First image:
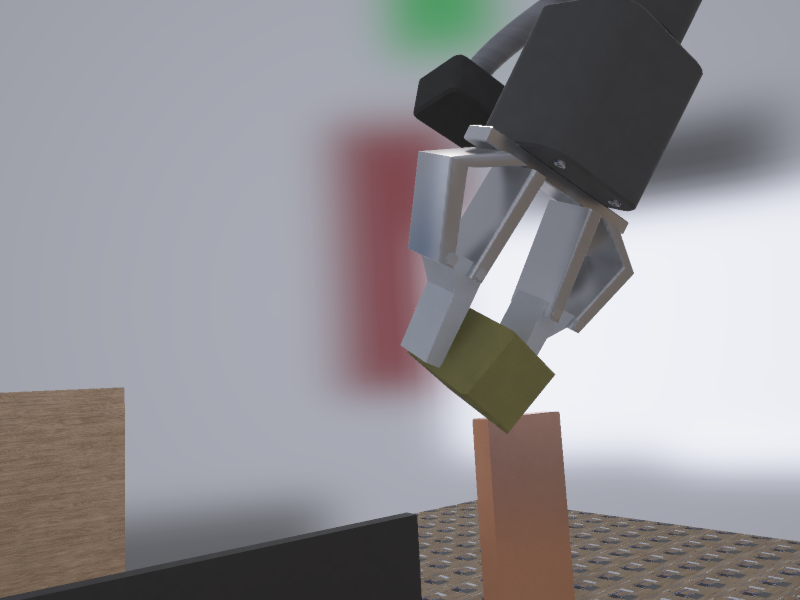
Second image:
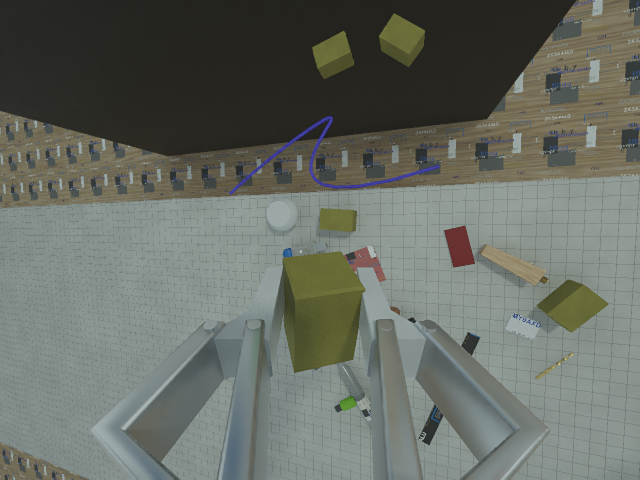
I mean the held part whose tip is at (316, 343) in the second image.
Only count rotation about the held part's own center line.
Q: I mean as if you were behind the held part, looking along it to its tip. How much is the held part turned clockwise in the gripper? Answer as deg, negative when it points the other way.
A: -16.0
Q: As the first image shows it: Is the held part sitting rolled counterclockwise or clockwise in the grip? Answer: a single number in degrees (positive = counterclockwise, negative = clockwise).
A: -16.0
